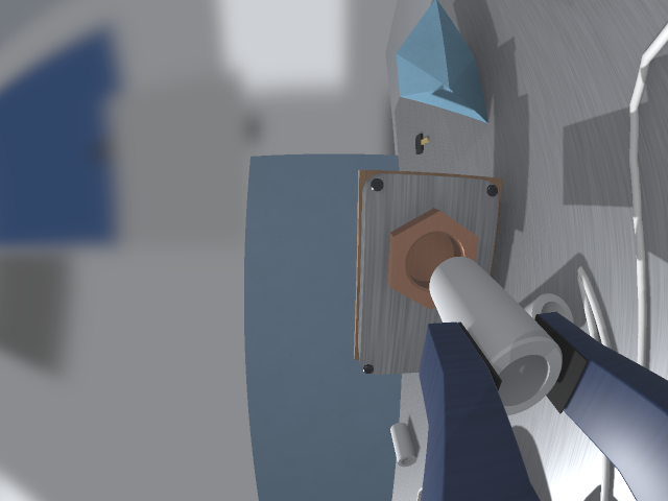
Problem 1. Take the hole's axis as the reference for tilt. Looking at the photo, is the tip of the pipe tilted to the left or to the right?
To the right.
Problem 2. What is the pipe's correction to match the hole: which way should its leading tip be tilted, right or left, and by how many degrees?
Left, 6.9 degrees
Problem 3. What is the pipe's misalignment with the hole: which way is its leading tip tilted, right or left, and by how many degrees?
Right, 6.9 degrees
